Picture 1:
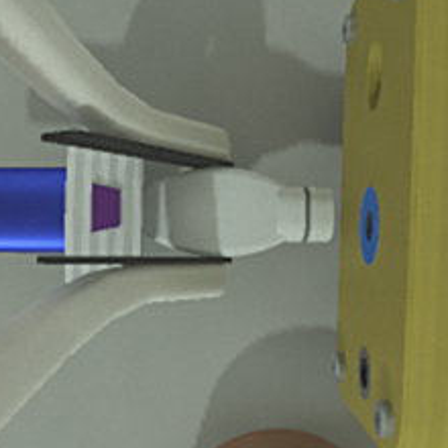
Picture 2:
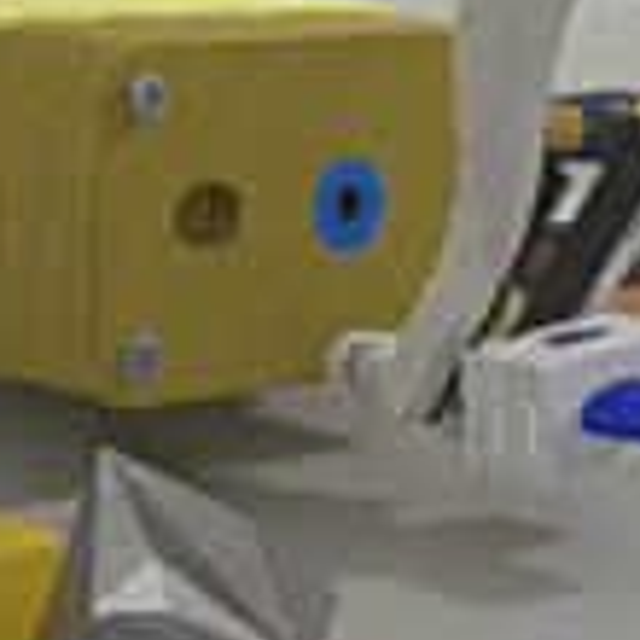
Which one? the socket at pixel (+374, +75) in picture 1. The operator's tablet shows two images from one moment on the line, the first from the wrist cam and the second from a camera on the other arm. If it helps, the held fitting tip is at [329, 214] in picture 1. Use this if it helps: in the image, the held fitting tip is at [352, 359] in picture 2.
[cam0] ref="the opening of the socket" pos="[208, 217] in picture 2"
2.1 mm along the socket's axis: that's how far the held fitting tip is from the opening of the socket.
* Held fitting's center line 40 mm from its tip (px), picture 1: [55, 209]
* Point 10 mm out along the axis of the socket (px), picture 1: [296, 70]
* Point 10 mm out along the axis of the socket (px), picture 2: [274, 230]
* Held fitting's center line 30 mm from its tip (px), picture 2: [560, 395]
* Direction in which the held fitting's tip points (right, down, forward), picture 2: [-0.67, -0.14, 0.73]
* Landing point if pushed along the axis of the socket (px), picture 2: [338, 356]
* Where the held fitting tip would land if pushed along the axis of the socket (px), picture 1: [343, 215]
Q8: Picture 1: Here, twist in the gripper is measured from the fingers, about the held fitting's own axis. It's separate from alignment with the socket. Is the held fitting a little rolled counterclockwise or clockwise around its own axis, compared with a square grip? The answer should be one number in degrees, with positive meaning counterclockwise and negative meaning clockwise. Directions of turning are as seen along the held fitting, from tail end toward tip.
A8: 0
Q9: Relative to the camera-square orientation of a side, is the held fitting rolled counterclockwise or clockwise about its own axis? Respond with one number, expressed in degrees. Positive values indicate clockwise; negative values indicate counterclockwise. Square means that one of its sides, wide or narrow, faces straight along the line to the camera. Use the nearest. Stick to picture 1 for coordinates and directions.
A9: -3
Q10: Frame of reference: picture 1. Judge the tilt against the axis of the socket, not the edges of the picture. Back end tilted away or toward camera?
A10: toward
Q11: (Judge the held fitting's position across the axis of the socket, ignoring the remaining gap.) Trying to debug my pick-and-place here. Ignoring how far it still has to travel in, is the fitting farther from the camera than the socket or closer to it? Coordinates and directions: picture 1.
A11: Farther
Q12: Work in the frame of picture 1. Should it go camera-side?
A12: Yes.
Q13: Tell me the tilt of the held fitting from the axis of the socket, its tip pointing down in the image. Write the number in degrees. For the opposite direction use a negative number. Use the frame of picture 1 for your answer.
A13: 0
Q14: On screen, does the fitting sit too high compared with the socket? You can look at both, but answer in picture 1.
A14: No
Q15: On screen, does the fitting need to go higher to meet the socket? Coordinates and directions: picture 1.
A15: Yes
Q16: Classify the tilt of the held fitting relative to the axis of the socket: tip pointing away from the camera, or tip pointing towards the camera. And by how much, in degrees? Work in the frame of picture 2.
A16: Away, 1 deg
